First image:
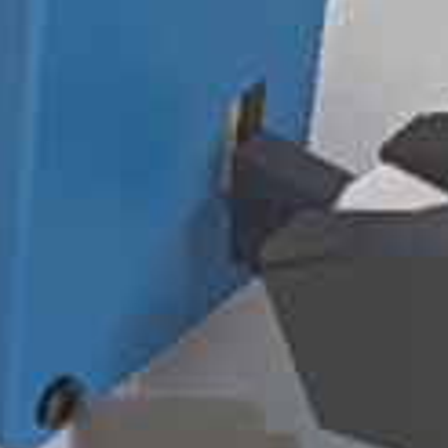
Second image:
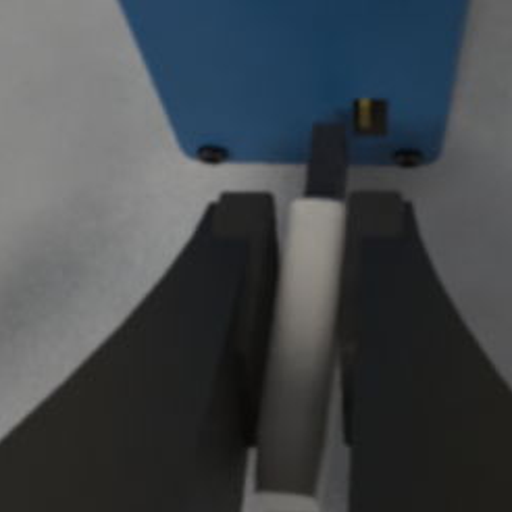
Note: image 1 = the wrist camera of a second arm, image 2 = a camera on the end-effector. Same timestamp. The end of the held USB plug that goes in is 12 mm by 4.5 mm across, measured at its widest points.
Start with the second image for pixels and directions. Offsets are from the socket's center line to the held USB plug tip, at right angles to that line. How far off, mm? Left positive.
5 mm
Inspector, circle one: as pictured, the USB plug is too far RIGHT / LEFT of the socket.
Left
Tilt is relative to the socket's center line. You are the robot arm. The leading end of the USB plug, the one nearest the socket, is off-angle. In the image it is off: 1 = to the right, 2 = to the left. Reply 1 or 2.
1
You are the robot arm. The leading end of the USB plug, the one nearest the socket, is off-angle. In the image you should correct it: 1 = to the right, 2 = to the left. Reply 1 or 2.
2
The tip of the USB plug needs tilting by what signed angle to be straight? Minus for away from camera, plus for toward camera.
+3°
